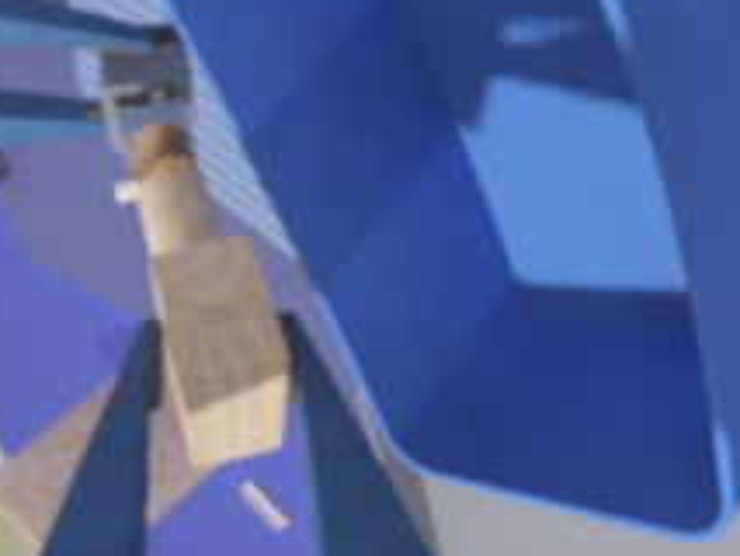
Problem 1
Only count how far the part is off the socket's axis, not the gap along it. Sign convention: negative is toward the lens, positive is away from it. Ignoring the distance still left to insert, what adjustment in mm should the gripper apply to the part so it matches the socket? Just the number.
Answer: 3.1
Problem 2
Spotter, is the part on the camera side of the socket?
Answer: Yes
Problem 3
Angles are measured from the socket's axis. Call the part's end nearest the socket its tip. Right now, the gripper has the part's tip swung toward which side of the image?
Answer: Left
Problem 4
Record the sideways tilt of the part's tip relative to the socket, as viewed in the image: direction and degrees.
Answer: Left, 8°
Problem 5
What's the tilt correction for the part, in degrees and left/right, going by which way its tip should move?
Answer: 8° right
